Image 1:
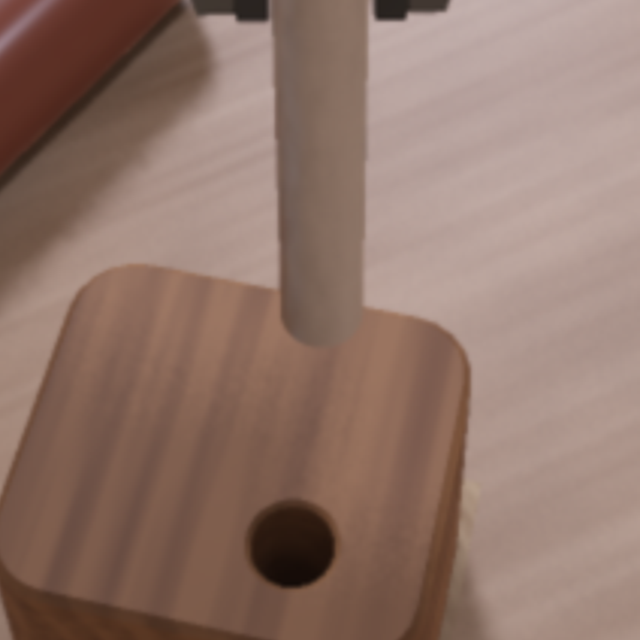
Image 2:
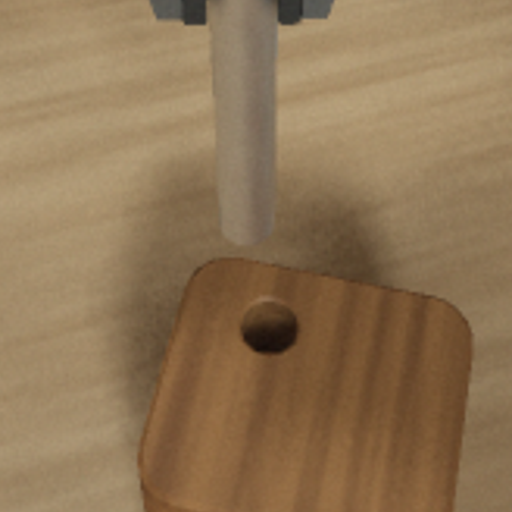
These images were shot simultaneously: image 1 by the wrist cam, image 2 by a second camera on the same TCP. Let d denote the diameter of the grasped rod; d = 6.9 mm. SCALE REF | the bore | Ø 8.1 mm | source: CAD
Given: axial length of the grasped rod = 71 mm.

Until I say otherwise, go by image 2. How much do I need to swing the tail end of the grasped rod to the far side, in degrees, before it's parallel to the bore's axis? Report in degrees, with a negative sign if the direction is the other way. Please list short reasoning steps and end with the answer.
If it were straight, the grasped rod would be seen about 32° from end-on
It's seen about 30° from end-on
Its tail end leans 32 - 30 = 2° to the near side, so its tip points to the far side
So: 2

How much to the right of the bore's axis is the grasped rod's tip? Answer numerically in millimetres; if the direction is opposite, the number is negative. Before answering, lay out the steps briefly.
Tip at (247, 221), bore at (269, 325)
Gap along the axis ≈ 33.3 mm
Pushed straight in, it lands at (248, 353)
Its miss has a component of 20.9 px left
Scale that way ≈ 7.12 px/mm
Offset = 20.9 / 7.12 = 2.9 mm
So: -2.9

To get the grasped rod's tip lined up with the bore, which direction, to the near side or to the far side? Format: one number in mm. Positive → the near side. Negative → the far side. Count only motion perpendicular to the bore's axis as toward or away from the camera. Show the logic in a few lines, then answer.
Image 2: tip at (247, 221), bore at (269, 325)
Image 1: tip at (321, 314), bore at (292, 544)
Let g be the gap along the axis, d the offset away from image 2's camera, and s the offset to the right in image 2
s ≈ -2.9 mm
In image 2 it looks 12.1 mm out along the axis: 0.47 g + 0.88 d + 0.01 s = 12.1
In image 1 it looks 18.0 mm out along the axis: 0.43 g - 0.9 d + 0.05 s = 18.0
Solving: g = 33.5 mm, d = -4.1 mm
So: -4.1
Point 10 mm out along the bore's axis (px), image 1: (290, 493)
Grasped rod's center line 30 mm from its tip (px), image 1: (320, 78)
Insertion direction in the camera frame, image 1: [0.00, 0.70, 0.72]
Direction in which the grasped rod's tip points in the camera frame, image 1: [-0.01, 0.73, 0.69]
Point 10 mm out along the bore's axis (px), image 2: (269, 289)
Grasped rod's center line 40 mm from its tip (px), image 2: (243, 18)
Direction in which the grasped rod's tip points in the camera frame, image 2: [0.00, 0.67, 0.74]
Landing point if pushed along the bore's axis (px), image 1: (324, 502)

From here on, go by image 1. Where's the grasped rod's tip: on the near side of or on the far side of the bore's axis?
Far side

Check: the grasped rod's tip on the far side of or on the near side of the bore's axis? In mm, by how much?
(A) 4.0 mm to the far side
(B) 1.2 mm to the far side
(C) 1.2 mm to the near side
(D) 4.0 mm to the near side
A
